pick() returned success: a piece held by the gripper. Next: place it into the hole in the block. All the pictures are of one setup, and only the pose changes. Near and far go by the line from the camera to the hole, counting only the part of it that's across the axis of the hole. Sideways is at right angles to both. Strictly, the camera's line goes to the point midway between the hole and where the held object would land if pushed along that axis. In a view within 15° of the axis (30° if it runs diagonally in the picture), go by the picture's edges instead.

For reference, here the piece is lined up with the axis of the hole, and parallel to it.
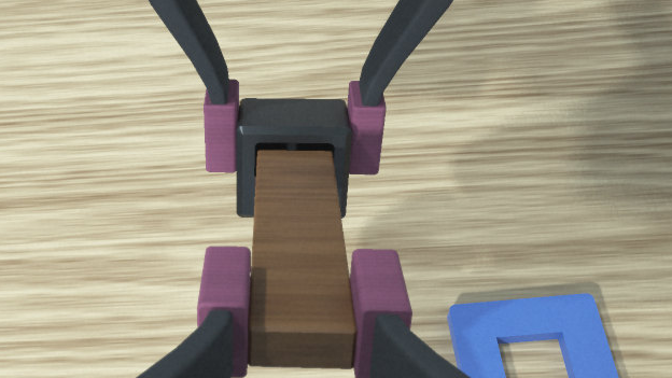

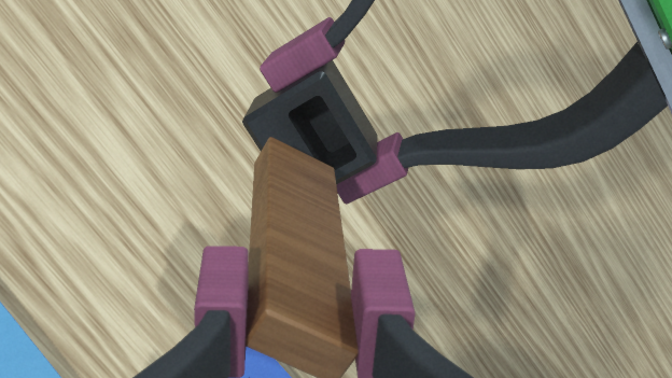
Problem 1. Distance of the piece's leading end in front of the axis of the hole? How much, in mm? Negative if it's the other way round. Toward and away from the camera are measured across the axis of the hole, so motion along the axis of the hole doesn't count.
-4.9

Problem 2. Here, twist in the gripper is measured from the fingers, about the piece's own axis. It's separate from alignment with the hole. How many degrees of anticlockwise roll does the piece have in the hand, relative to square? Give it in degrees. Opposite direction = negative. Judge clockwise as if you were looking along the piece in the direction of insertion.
-27.3

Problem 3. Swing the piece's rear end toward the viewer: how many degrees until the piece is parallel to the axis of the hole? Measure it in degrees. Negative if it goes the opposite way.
3.2

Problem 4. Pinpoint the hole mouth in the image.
(322, 135)

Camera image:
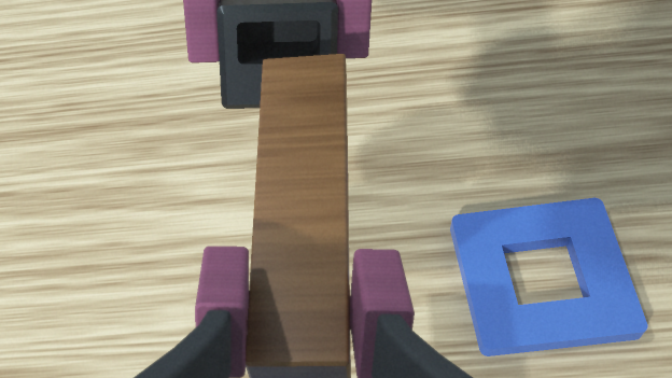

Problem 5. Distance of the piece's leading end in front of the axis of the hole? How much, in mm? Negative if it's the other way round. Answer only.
-2.5

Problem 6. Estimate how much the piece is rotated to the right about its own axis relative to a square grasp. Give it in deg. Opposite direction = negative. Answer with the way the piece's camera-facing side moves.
-7.3

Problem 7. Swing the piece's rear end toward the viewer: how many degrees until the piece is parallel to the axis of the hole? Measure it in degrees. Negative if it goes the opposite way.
26.8

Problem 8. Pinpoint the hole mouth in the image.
(278, 42)

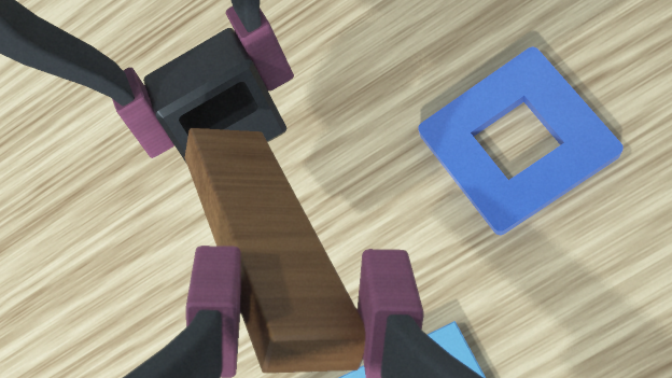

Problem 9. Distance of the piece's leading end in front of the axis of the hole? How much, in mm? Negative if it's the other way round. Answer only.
3.4

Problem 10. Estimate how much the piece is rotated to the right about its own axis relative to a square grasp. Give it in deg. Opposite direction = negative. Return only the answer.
10.9

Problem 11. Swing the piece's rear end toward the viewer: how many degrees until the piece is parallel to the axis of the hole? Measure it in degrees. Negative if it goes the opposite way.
-2.7

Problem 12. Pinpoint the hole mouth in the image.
(218, 113)

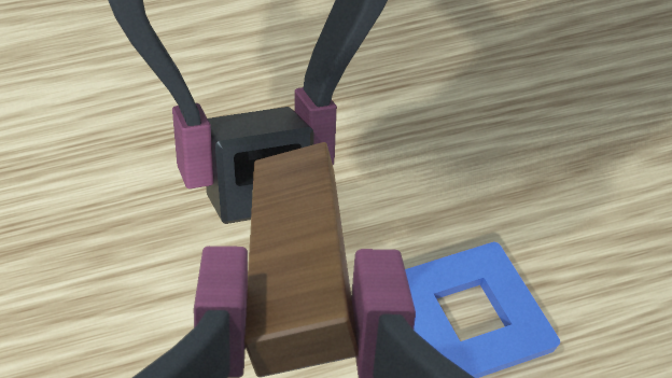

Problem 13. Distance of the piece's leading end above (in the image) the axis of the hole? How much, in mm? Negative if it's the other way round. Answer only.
10.9

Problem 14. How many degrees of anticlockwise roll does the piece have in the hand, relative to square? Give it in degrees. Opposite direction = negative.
17.3

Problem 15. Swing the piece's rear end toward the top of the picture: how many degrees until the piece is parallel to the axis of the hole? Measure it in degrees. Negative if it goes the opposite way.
3.2

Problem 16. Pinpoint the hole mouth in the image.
(268, 164)

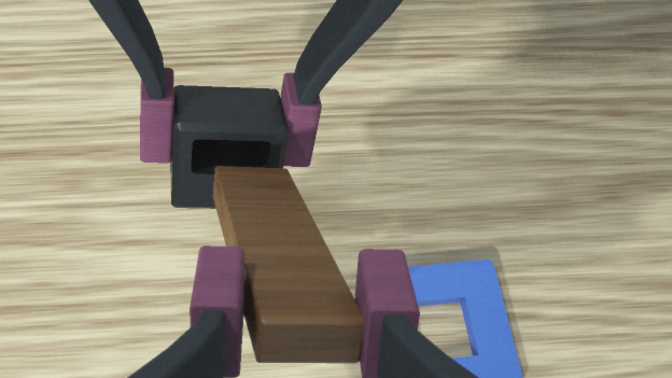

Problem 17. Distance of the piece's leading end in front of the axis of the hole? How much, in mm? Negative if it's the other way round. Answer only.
-4.8

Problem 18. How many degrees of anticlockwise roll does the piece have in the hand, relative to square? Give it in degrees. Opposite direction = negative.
-4.9

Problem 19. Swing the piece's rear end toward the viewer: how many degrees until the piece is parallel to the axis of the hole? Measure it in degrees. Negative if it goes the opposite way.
-11.7

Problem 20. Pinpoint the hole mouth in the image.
(230, 157)

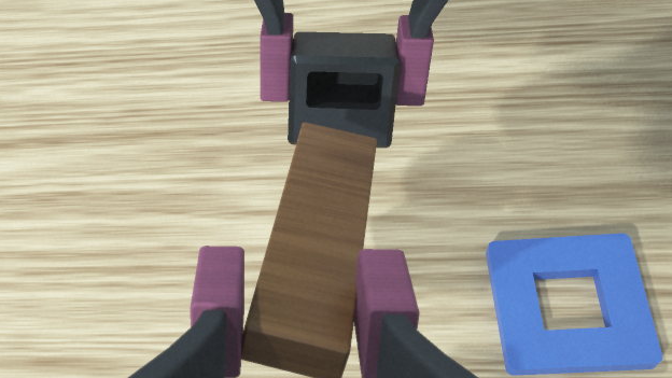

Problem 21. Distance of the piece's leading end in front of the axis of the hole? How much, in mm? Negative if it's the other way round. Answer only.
-4.0

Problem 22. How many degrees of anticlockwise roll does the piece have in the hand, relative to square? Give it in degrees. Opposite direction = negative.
-9.0

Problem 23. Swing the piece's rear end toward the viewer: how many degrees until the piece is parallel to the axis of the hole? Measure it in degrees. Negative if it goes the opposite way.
3.5

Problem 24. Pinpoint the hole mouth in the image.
(344, 90)

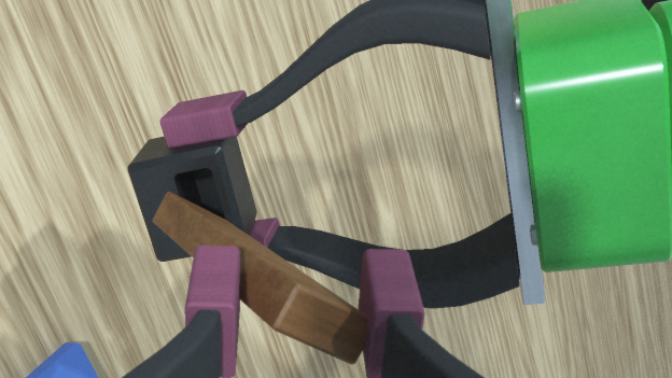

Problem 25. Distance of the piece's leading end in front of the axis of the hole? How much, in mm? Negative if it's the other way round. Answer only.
-1.9

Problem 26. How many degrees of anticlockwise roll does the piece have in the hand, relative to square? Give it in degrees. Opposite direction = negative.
-29.7

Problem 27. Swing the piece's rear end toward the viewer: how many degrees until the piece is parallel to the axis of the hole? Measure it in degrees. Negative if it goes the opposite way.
-21.5

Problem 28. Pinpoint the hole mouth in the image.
(202, 206)
